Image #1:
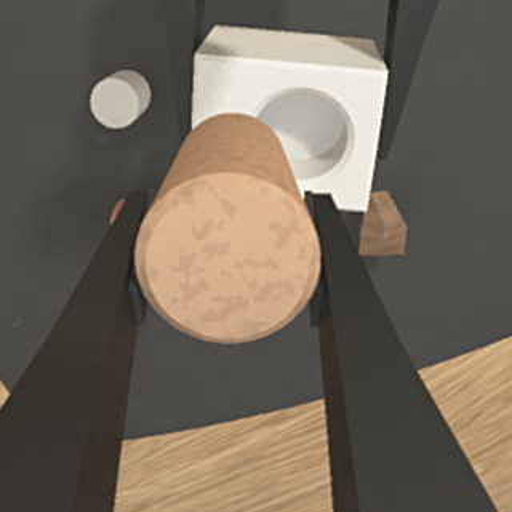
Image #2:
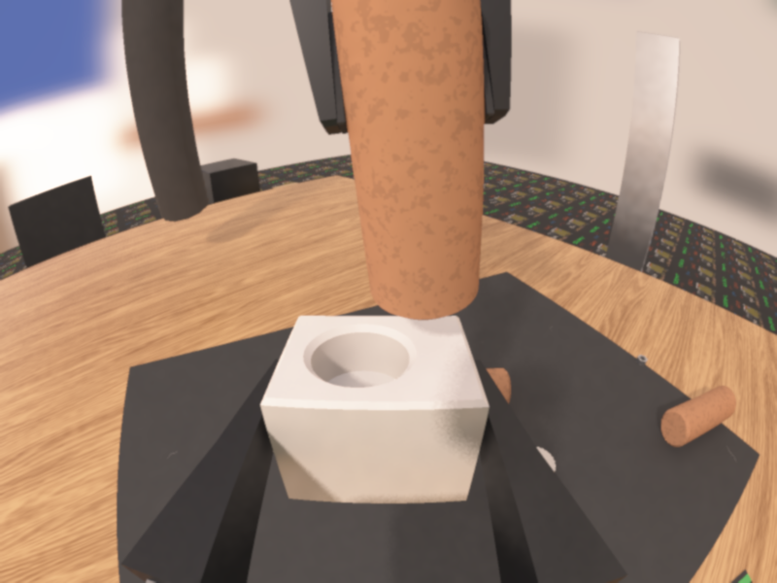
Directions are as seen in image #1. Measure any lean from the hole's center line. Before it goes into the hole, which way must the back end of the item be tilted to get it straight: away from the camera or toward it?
The back end must be tilted 13° away from the camera.
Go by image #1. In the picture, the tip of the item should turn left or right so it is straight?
right
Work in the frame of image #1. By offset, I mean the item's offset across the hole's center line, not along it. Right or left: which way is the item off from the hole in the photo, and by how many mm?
Left, 18.3 mm
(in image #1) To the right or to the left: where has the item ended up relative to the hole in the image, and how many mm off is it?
To the left, 18.3 mm
